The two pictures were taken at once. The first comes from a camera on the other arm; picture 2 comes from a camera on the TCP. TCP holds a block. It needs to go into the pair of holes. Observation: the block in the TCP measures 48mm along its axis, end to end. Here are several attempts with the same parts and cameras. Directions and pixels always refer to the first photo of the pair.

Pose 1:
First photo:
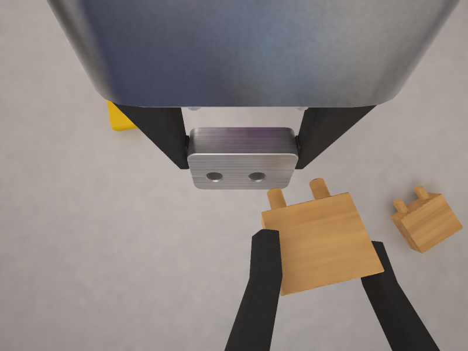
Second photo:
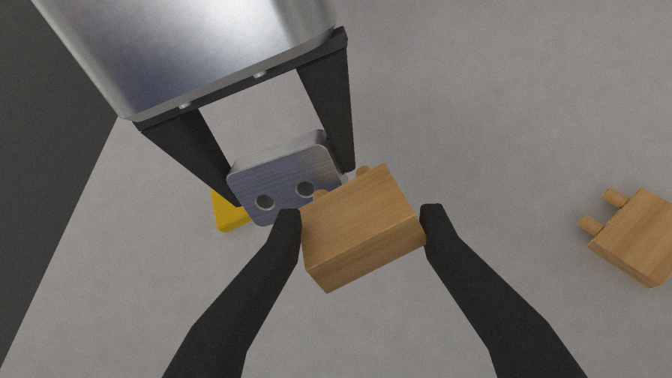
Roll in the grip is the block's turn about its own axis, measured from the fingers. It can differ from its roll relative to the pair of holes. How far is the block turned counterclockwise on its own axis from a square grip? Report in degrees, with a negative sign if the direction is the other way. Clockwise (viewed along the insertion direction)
24

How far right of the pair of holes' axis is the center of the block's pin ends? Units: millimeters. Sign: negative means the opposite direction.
30

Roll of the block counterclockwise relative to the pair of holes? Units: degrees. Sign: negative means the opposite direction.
6

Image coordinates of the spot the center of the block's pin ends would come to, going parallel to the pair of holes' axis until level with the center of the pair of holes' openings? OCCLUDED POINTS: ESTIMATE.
(293, 177)

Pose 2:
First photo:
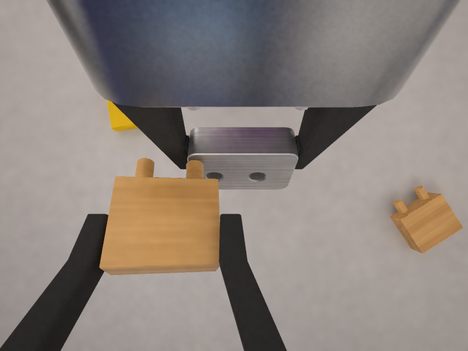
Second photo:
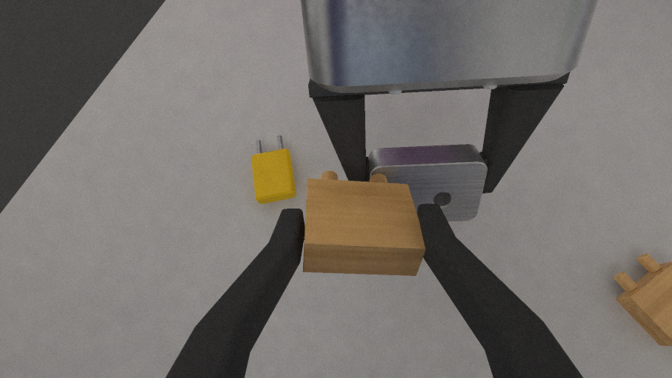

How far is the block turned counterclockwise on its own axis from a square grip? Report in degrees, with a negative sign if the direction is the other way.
-10

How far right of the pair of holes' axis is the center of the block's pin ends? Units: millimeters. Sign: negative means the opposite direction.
-33

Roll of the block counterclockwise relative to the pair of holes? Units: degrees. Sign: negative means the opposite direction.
-10

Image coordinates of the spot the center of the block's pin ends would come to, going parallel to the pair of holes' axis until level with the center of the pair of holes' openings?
(171, 160)

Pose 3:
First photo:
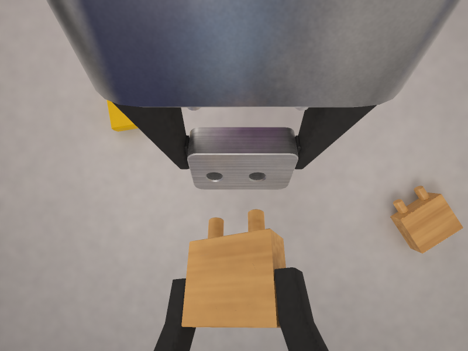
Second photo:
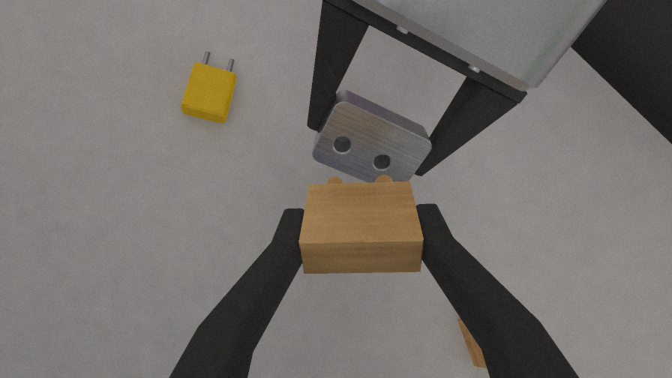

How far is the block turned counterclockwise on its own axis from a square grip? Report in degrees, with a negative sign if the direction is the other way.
0

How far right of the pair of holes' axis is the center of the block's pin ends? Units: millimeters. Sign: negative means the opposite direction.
0

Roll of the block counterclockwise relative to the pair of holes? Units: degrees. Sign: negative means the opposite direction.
29

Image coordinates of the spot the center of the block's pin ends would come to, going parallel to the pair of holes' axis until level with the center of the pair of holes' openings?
(235, 181)
